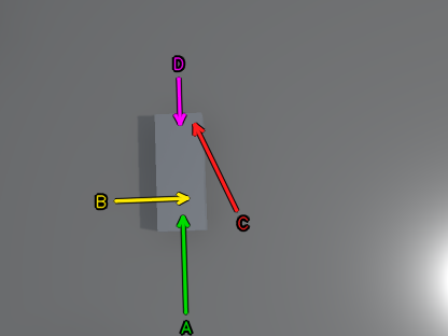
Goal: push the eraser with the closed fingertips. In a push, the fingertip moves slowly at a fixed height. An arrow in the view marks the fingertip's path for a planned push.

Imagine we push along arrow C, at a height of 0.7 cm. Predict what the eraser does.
It slides, and turns counterclockwise by about 15° (seen from above).
